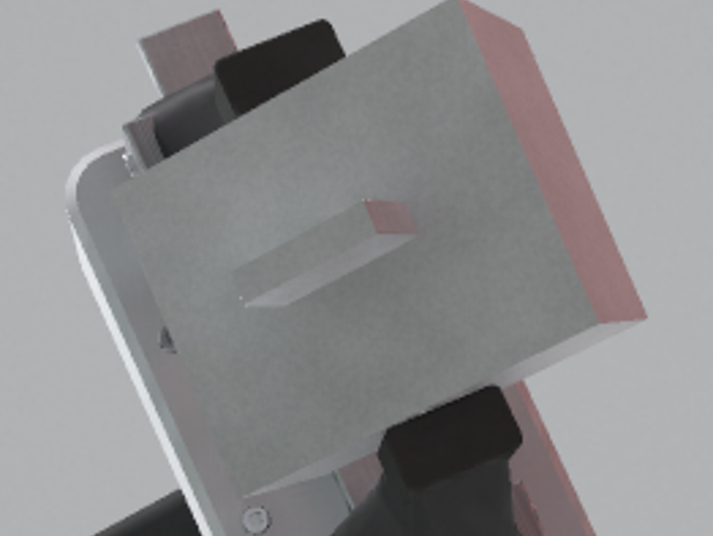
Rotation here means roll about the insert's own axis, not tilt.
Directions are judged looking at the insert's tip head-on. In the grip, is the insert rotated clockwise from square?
yes
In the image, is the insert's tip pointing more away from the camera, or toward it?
toward
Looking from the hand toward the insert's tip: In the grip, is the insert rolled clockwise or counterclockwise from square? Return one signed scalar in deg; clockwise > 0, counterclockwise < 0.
-2
